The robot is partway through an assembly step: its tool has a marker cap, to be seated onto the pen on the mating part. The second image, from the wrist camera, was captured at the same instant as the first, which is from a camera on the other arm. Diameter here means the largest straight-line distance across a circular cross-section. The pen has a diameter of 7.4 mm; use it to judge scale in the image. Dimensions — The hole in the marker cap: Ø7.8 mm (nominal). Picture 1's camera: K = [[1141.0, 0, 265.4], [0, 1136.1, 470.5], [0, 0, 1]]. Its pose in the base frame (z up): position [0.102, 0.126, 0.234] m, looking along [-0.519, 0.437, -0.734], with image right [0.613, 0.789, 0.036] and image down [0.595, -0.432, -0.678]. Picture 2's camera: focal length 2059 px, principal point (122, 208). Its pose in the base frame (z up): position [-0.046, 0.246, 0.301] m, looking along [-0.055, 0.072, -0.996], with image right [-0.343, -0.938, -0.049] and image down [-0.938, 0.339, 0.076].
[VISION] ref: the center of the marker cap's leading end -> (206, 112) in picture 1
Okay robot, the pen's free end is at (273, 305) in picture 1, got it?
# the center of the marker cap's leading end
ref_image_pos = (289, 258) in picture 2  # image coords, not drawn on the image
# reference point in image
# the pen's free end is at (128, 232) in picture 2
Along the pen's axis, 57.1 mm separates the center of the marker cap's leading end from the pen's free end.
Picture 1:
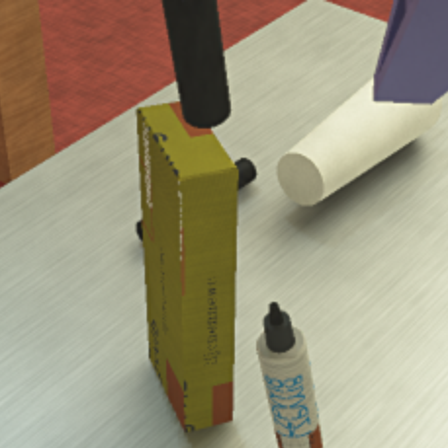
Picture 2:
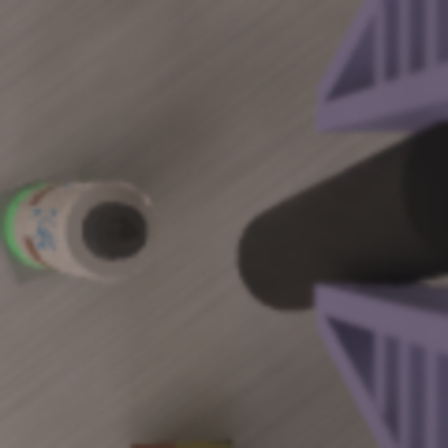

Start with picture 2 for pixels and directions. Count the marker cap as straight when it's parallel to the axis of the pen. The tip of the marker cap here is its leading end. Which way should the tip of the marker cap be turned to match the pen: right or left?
Left
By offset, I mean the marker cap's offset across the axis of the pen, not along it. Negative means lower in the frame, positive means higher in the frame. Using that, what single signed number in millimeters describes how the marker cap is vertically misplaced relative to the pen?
-1.7 mm
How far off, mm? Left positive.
-5.5 mm
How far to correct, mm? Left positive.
5.5 mm
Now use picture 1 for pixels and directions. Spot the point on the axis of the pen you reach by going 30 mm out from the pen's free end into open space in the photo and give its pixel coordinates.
(255, 211)
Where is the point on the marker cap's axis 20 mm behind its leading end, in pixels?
(193, 28)
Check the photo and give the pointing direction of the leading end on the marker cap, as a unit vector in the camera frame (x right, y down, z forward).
[0.08, 0.50, 0.86]
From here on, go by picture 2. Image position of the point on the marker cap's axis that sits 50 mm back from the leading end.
(443, 200)
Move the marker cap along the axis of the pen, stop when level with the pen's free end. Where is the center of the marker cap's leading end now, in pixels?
(174, 246)
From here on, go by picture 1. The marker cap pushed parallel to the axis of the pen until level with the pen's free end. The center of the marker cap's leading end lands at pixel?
(249, 307)
